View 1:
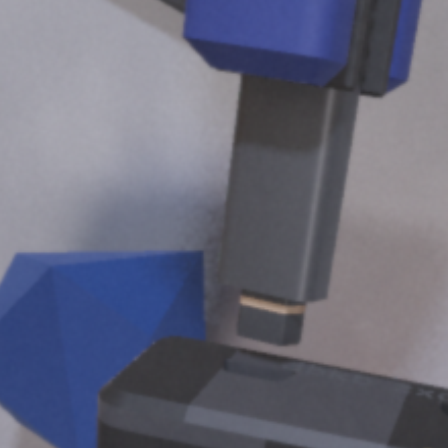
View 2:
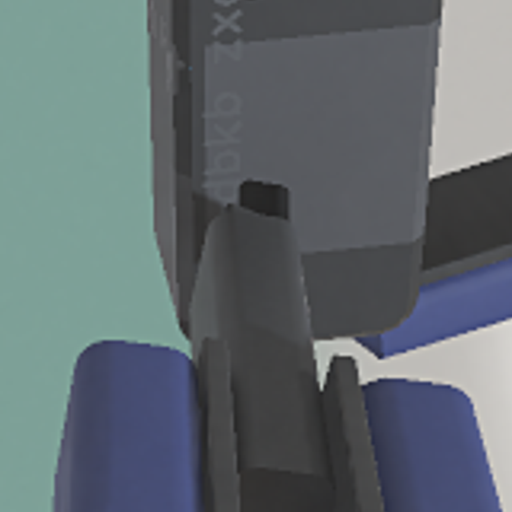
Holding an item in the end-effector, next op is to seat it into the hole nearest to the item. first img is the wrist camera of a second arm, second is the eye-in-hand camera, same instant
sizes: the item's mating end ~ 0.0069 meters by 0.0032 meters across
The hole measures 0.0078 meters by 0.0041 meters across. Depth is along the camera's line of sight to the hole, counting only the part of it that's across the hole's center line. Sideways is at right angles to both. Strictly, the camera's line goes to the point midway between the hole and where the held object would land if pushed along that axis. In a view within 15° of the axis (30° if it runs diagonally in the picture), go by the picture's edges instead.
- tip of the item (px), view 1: (264, 339)
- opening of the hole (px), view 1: (256, 370)
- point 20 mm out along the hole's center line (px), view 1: (278, 167)
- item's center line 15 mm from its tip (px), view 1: (286, 188)
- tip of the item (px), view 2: (238, 241)
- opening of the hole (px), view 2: (263, 221)
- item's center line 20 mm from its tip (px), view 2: (253, 390)
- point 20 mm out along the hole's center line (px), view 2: (317, 364)
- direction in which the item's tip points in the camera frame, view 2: [0.07, -0.59, 0.81]
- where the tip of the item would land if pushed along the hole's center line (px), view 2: (233, 224)
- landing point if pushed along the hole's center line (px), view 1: (262, 362)
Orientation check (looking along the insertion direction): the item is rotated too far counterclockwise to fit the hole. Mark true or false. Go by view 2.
False
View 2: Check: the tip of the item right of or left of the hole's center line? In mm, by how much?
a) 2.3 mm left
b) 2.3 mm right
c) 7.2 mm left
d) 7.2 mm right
a
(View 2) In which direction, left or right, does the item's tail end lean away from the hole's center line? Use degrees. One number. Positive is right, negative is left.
-7
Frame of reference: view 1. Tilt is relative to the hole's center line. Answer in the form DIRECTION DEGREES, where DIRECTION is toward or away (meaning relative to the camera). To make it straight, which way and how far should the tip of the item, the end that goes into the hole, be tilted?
away 7
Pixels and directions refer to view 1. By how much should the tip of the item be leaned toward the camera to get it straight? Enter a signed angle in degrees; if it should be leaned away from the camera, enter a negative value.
-7°
